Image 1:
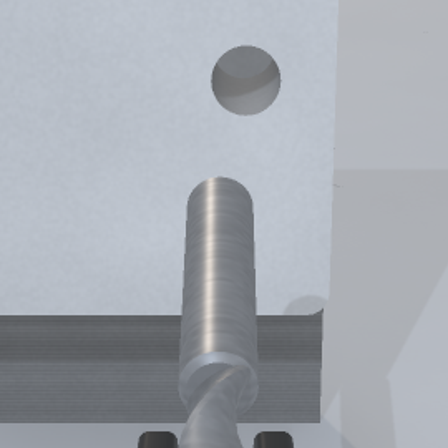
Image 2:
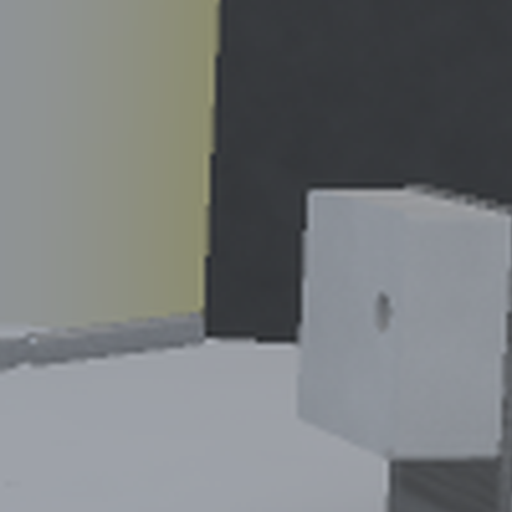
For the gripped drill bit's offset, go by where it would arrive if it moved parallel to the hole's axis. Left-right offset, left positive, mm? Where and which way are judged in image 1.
3 mm
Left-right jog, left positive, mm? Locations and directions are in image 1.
-3 mm
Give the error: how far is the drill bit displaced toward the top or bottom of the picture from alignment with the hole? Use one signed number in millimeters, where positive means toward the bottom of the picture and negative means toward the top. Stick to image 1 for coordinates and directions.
+4 mm
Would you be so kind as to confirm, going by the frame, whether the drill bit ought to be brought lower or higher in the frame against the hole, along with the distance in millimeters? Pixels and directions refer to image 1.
Higher, 4 mm
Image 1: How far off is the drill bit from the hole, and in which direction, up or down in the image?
4 mm down
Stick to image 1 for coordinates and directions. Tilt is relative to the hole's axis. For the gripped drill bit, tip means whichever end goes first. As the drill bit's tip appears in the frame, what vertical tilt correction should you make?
Tip tilted down
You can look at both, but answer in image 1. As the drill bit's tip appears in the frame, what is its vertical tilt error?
Tip tilted up
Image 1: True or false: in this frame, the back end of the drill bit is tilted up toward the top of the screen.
False
